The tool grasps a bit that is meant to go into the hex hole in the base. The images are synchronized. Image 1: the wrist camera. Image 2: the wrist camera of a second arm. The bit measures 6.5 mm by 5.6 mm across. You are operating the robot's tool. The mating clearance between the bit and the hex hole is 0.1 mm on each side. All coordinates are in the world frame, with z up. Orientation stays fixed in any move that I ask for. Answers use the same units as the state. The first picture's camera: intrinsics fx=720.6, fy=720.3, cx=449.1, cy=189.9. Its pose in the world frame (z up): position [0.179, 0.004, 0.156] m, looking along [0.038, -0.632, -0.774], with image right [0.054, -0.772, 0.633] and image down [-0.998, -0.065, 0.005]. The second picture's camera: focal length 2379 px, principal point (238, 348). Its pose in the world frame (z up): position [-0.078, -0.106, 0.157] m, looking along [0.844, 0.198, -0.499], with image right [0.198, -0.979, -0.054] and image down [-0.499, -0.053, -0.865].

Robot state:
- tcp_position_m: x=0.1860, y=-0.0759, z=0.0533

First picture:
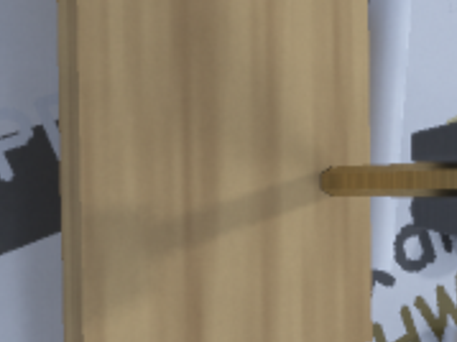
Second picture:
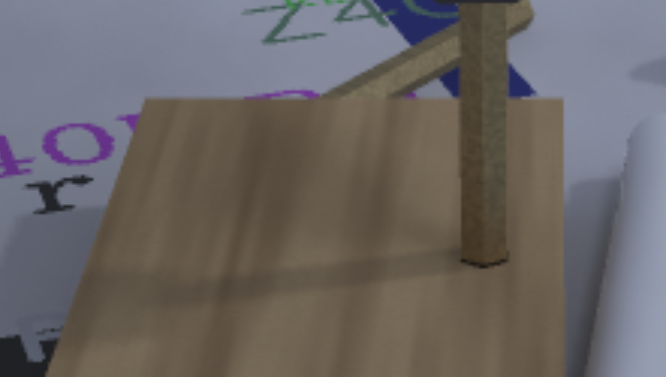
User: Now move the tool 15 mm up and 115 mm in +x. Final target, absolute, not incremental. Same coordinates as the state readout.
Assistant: x=0.3010, y=-0.0759, z=0.0683
